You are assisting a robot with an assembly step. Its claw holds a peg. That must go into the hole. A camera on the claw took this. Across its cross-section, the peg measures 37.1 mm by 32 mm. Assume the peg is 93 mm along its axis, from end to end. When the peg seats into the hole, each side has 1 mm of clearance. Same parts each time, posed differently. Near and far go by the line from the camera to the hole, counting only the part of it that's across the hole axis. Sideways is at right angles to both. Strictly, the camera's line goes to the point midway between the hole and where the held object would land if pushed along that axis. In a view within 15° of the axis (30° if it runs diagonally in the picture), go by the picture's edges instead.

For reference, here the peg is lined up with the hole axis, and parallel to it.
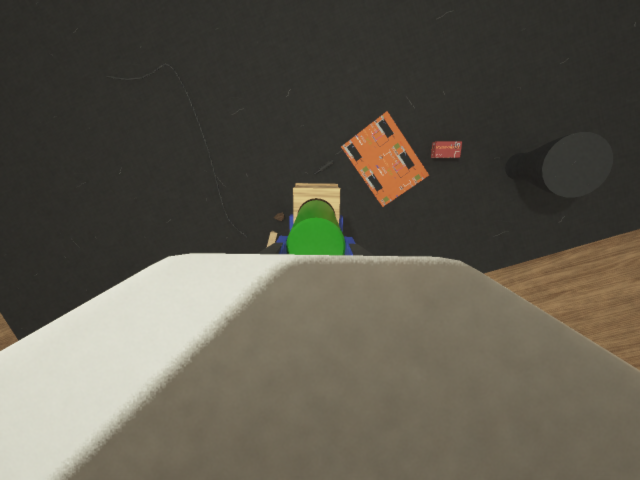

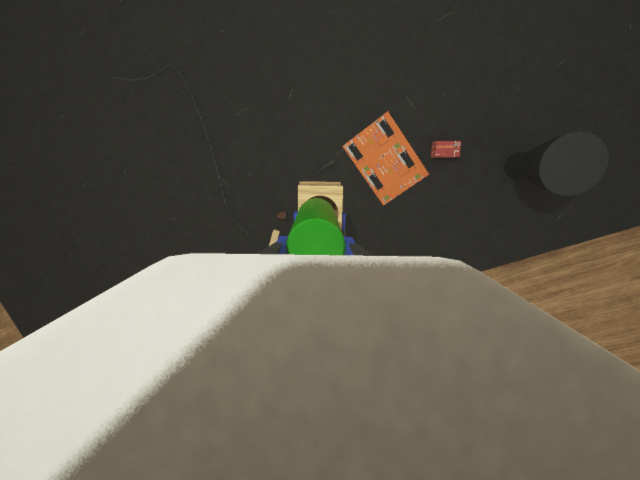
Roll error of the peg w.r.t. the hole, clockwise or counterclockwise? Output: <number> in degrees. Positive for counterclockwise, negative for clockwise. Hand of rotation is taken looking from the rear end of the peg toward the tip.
-12.3
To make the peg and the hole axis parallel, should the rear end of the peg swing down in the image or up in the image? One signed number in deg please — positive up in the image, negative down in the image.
1.3
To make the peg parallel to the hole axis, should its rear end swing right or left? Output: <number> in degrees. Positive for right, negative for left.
0.1
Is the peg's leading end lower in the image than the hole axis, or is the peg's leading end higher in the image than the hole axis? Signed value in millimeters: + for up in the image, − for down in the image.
0
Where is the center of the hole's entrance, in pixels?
(319, 214)
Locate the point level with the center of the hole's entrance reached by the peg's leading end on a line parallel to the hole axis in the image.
(316, 214)

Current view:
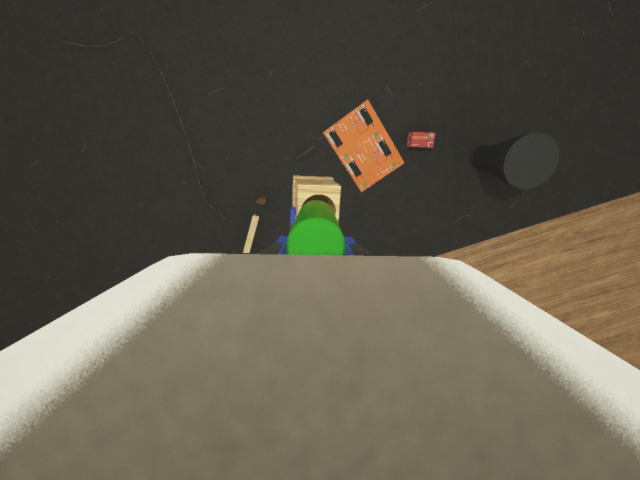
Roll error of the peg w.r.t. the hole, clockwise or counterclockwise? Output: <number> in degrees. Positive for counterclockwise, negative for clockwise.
-25.0
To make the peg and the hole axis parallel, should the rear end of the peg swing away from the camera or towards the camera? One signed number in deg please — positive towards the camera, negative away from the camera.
-8.2
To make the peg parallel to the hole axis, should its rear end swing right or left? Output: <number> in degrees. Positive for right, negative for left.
4.1
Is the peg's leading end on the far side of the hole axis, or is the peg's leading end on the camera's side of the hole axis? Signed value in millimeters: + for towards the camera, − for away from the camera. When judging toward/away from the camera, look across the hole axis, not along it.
4
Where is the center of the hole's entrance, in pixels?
(318, 212)
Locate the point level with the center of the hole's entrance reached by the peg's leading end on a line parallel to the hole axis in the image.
(312, 211)

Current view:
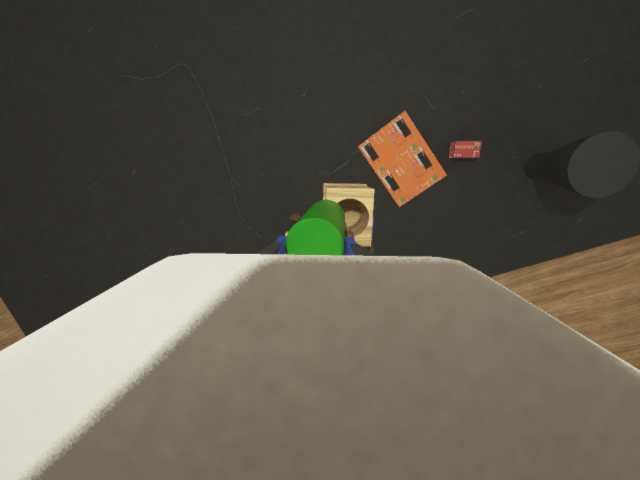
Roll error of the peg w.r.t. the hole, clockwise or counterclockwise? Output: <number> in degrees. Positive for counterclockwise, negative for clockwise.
12.9
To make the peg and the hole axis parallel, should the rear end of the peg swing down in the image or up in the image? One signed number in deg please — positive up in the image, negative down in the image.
0.4
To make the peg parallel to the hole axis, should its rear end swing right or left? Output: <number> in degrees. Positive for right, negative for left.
5.9
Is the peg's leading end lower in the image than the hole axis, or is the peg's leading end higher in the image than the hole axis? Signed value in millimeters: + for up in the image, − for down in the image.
0
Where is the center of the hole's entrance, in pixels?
(349, 218)
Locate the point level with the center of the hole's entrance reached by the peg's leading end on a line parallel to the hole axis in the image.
(326, 217)

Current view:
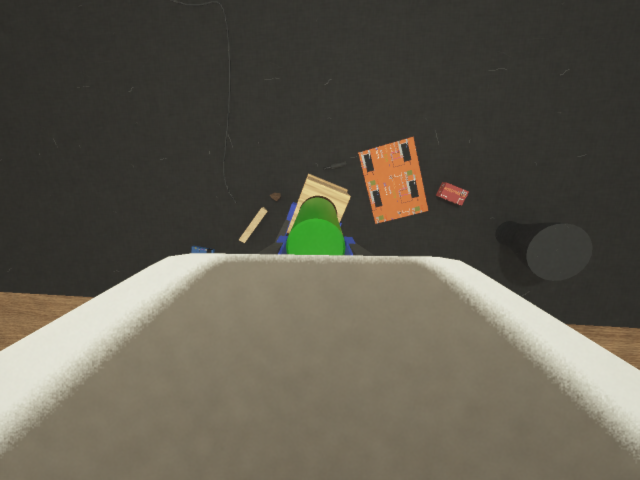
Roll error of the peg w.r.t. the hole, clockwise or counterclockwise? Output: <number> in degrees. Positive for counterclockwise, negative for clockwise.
0.0
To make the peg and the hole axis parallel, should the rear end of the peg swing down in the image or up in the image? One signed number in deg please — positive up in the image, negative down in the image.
0.0
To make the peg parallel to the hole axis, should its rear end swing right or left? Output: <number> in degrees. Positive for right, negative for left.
0.0
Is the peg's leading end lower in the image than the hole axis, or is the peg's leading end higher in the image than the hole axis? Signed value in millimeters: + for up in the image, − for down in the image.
0
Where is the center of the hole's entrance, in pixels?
(318, 215)
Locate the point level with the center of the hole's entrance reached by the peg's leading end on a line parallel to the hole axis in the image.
(317, 214)

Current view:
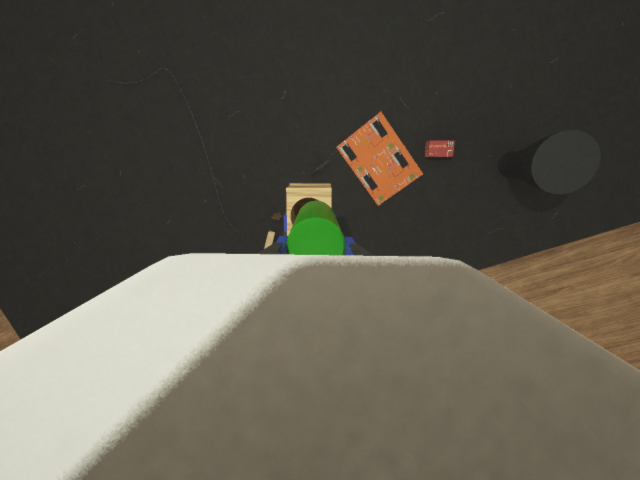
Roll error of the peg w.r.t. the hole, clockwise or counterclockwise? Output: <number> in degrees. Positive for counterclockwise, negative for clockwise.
-0.7
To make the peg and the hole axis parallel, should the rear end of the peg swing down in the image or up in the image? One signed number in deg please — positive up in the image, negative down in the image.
-0.3
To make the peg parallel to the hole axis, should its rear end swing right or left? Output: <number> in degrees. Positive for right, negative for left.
-0.1
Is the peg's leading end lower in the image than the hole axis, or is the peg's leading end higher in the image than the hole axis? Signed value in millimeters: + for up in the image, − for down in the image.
0
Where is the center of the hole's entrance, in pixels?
(308, 216)
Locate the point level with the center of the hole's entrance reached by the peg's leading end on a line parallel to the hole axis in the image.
(316, 216)

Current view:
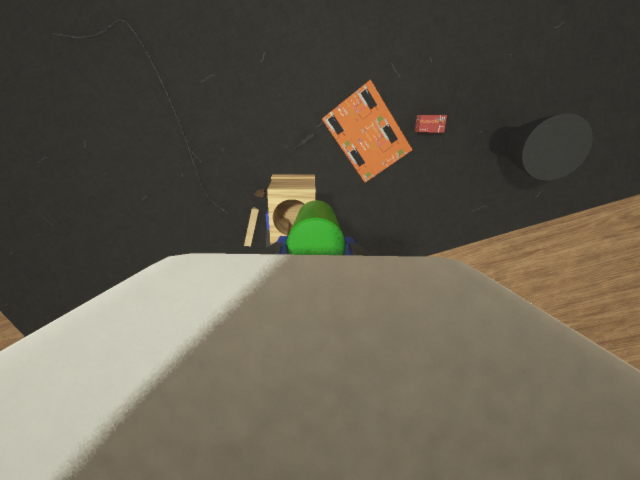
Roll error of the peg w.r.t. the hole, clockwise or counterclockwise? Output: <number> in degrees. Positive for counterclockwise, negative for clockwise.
7.8
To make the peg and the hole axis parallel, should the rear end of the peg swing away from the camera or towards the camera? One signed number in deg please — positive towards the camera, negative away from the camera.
-9.2
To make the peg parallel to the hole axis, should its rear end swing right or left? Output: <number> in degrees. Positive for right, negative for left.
2.7
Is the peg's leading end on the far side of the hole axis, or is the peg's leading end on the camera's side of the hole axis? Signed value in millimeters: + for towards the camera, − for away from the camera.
1
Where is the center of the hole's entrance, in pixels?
(292, 218)
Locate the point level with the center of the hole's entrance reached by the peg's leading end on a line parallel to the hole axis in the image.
(316, 216)

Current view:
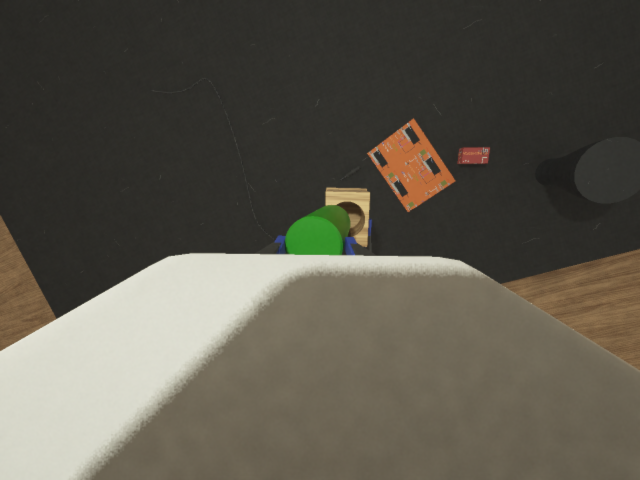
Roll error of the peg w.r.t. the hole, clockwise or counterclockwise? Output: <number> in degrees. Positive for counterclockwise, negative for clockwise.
2.5
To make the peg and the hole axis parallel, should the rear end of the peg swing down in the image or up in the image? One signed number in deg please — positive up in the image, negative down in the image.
-1.5
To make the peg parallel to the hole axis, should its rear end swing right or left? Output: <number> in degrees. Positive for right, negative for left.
4.9
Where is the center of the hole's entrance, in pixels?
(346, 219)
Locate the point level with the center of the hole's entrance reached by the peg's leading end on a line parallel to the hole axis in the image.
(332, 219)
